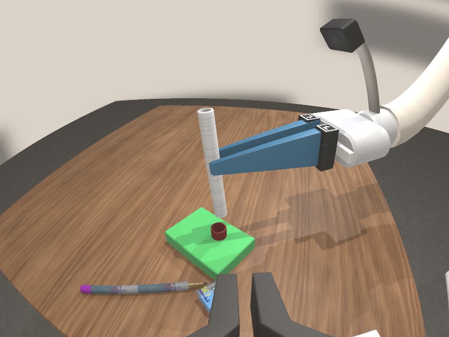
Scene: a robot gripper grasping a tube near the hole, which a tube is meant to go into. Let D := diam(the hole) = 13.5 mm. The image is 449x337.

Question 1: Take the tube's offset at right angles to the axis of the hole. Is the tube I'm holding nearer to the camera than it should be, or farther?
It's farther than it should be.

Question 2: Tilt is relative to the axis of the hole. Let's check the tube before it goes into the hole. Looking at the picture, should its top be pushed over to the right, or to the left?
Right

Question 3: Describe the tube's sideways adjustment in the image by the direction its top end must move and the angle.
Right, 4°

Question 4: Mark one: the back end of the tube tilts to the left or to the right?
left

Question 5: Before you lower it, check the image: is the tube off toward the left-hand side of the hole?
No

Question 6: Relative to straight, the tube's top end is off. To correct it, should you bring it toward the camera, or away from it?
away

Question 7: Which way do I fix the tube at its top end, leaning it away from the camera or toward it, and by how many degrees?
Away from the camera, 2°
